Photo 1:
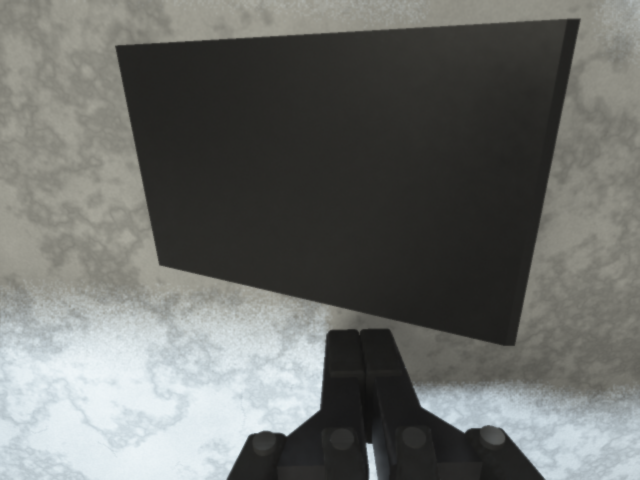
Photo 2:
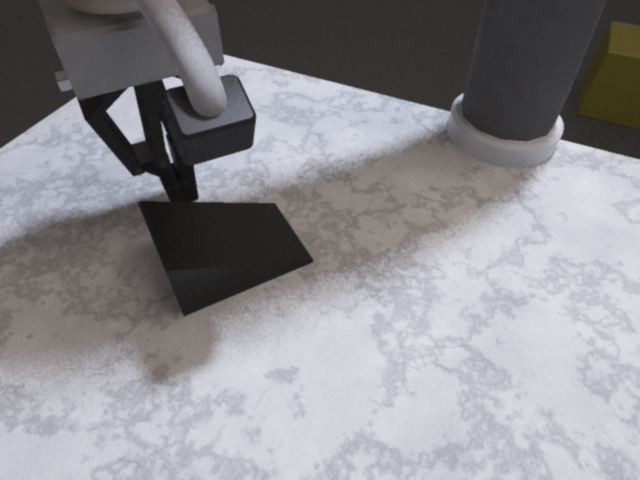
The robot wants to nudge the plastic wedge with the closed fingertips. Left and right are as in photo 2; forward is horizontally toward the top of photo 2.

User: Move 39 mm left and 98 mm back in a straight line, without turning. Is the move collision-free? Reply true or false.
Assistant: false
